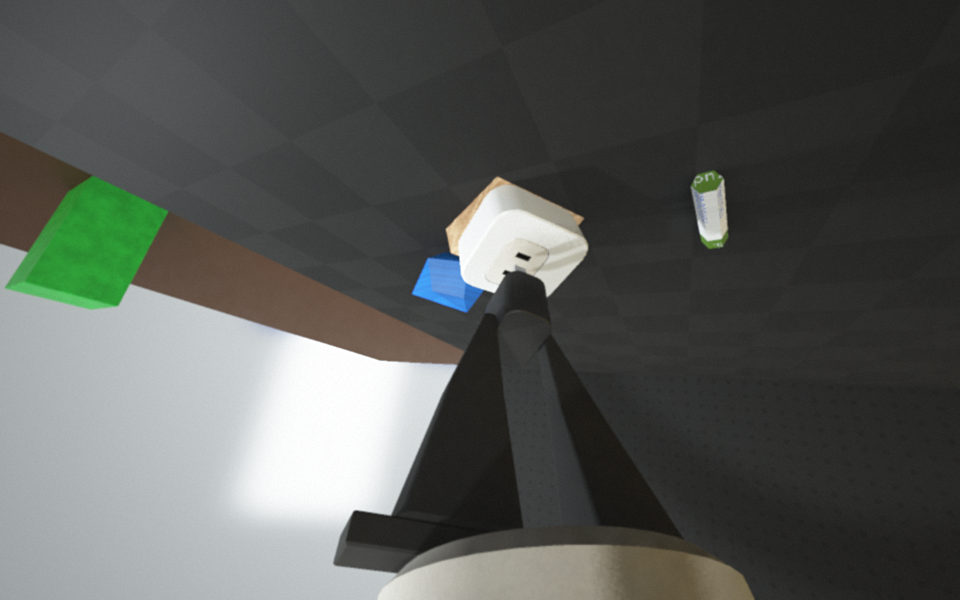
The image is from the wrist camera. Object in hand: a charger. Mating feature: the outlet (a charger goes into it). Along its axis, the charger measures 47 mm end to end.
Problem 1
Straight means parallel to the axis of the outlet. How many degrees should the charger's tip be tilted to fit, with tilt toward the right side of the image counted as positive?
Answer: -7°
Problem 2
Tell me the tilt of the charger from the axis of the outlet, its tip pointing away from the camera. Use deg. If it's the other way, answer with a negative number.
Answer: 11
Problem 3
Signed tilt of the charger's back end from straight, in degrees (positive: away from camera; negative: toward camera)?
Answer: -11°
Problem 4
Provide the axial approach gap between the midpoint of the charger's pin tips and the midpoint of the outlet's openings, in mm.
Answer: 4
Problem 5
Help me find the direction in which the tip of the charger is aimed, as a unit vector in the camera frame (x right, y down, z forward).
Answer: [0.07, -0.58, 0.81]
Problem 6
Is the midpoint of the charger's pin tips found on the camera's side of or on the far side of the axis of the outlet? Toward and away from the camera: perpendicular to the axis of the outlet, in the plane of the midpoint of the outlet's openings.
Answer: Far side
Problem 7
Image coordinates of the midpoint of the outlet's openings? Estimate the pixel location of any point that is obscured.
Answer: (516, 265)
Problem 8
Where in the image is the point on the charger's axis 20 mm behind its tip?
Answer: (514, 300)
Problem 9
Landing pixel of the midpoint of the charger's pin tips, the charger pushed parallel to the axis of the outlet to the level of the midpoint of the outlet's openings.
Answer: (512, 272)
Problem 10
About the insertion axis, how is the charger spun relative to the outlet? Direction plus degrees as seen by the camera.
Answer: CCW 5°
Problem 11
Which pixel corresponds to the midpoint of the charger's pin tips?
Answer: (514, 277)
